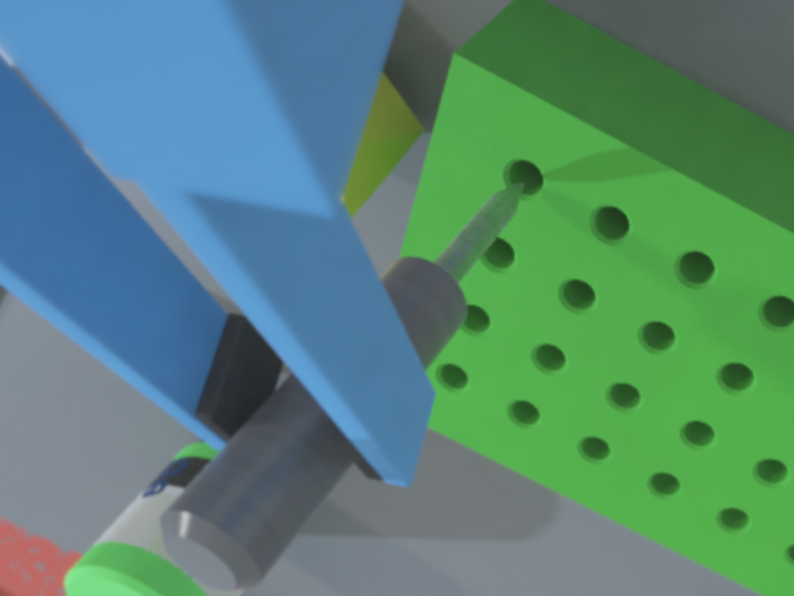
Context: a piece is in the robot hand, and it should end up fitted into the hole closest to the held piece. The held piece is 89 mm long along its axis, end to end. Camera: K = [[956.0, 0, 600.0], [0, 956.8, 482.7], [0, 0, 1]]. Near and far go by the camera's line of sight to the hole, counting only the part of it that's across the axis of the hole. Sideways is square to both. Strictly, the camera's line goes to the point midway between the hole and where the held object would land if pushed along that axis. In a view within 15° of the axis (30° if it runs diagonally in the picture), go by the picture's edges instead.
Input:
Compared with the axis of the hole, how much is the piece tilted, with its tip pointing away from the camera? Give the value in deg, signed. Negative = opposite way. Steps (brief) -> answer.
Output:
If it were straight, the piece would be seen about 33° from end-on
It's seen about 41° from end-on
Its rear end leans 41 - 33 = 8° farther from the camera, so its tip points closer to the camera
So: -8

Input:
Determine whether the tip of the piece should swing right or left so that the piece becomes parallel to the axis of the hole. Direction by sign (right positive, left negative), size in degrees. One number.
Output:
-2
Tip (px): (521, 183)
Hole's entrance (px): (524, 179)
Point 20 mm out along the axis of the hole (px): (482, 234)
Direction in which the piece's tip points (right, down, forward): [0.38, -0.70, 0.61]
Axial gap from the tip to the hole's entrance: 1.2 mm
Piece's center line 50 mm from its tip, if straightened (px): (398, 343)
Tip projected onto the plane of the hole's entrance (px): (524, 180)
